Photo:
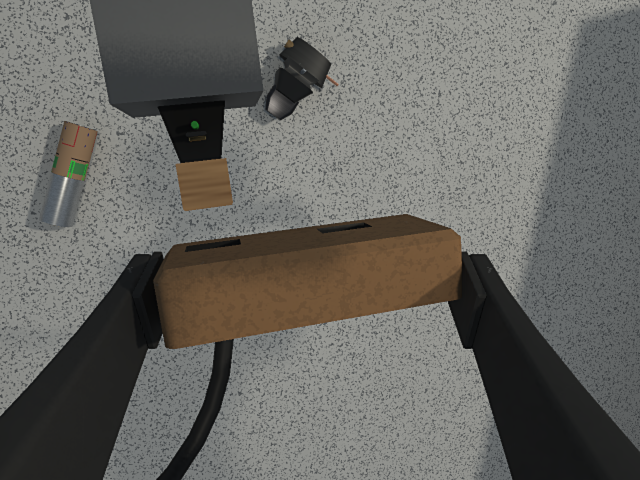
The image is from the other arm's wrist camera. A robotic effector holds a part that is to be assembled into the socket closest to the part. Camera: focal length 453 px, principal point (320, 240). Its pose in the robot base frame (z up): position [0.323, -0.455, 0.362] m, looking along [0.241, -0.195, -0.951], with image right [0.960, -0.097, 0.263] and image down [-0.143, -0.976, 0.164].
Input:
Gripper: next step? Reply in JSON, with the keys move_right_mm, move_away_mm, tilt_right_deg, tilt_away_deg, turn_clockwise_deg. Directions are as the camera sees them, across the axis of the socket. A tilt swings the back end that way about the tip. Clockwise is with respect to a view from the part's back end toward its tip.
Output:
{"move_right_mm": -0.3, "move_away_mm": -1.0, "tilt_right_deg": 1, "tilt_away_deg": -2, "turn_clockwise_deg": 0}
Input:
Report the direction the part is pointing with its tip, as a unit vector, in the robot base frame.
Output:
[0.01, -1.00, 0.02]
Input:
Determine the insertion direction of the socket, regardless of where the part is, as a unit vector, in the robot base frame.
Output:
[0.00, -1.00, -0.01]
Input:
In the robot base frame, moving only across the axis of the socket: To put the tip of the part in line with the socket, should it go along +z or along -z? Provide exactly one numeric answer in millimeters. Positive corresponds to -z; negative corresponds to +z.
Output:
-1
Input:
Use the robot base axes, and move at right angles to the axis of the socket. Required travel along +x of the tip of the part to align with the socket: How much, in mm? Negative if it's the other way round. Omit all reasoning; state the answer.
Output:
0
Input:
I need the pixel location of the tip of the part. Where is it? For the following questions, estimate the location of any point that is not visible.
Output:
(208, 207)
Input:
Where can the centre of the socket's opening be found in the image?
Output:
(213, 245)
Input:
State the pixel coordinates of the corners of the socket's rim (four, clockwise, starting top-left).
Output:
(186, 246), (239, 238), (241, 244), (184, 252)
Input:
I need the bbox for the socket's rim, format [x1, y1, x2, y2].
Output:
[184, 238, 241, 252]
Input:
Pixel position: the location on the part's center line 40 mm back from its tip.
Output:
(180, 29)
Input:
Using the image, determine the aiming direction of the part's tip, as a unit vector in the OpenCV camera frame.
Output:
[0.12, 0.98, 0.18]
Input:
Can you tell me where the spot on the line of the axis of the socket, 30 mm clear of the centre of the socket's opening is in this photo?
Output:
(194, 117)
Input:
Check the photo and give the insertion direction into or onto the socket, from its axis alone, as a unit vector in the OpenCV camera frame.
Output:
[0.09, 0.97, 0.21]
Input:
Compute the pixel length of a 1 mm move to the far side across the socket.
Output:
0.8
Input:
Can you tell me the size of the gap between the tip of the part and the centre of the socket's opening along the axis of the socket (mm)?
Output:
9 mm
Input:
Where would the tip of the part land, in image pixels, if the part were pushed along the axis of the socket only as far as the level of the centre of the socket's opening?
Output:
(214, 244)
